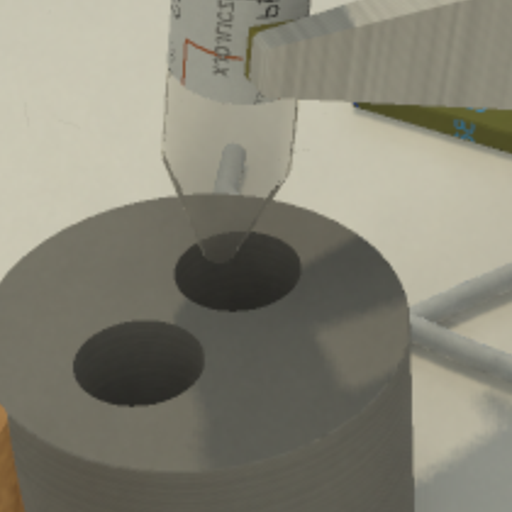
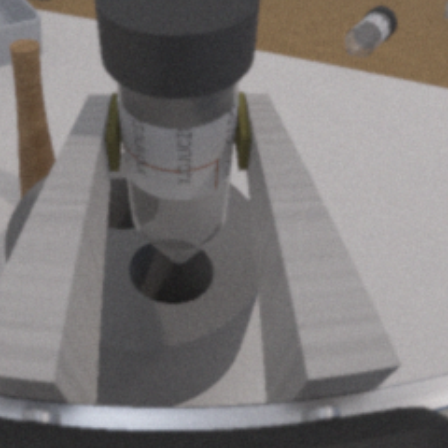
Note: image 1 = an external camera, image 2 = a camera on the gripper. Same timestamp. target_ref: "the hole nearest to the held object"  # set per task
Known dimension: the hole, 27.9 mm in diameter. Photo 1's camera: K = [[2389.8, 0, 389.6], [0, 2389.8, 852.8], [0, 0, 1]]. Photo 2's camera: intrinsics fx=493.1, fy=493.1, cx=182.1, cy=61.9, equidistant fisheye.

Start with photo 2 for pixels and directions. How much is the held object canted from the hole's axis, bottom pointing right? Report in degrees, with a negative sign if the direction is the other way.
3
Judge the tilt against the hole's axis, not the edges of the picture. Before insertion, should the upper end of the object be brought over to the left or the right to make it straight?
right
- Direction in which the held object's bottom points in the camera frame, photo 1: [-0.13, 0.62, 0.78]
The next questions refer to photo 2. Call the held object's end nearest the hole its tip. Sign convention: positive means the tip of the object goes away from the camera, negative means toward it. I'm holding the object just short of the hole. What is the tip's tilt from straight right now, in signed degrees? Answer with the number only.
8
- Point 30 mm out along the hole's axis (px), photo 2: (177, 206)
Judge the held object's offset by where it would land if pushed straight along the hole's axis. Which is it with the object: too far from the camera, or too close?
Too far from the camera, 3.4 mm.
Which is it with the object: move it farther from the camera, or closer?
Move it closer to the camera, 3.4 mm.
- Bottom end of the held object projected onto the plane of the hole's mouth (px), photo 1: (219, 269)
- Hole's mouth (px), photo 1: (237, 270)
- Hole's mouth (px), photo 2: (171, 269)
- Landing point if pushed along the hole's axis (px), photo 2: (178, 262)
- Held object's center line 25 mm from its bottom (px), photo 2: (179, 209)
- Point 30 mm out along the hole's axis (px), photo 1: (227, 153)
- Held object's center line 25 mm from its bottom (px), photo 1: (227, 155)
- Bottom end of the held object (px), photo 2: (179, 254)
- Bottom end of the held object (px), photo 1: (218, 253)
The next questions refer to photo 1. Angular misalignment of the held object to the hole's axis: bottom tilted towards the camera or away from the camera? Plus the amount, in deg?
1° away
